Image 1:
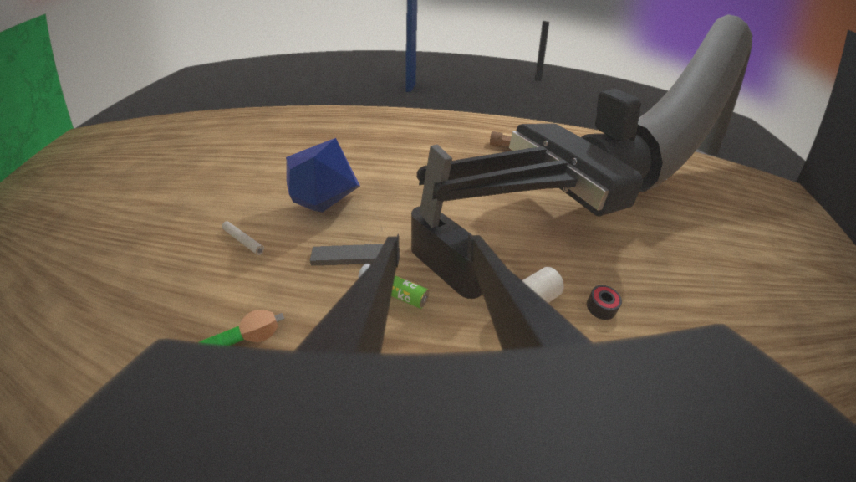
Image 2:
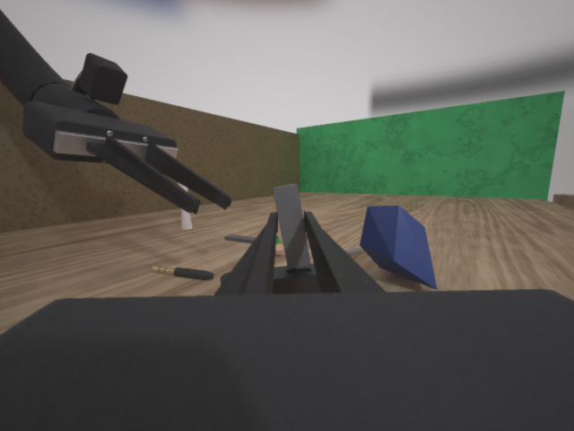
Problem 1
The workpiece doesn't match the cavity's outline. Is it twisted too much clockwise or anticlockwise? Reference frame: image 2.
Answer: clockwise
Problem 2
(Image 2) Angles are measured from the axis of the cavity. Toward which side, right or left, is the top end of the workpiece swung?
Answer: left
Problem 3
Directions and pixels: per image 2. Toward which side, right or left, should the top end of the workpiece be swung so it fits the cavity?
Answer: right
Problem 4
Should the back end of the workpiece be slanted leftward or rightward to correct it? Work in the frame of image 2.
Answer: It should be slanted rightward.
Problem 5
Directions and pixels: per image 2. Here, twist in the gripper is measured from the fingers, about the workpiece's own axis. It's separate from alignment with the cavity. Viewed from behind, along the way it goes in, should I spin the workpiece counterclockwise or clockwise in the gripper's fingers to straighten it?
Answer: clockwise
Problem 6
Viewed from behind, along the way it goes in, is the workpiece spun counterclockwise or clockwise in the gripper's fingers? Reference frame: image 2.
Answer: counterclockwise
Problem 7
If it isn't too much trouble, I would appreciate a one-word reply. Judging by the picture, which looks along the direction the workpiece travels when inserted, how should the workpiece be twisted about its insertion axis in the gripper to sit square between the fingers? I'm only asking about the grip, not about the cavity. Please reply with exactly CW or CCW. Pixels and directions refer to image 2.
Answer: CW
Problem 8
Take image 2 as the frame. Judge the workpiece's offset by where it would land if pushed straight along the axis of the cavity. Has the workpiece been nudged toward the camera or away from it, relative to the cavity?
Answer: Away from it
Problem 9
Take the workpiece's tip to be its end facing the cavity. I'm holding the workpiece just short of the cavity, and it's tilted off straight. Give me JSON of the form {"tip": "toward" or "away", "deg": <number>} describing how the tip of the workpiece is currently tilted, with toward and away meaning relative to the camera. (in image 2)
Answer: {"tip": "away", "deg": 2}
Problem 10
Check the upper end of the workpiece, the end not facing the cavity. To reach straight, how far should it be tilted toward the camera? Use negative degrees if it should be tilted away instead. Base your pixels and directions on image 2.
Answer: -2°
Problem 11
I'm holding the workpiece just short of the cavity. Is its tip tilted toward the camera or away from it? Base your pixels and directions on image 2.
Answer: Away from the camera.
